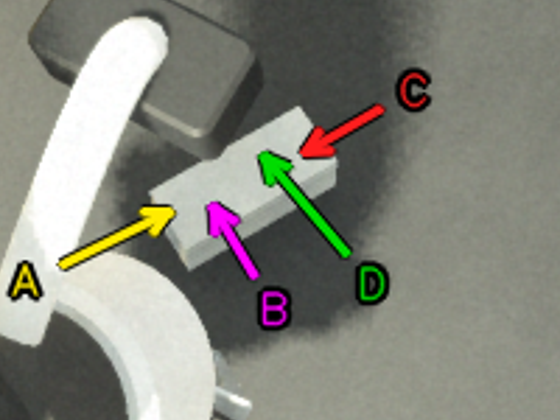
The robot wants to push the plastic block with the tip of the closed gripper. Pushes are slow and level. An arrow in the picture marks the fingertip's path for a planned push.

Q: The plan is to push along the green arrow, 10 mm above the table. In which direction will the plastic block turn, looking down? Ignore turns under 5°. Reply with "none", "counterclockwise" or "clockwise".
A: counterclockwise
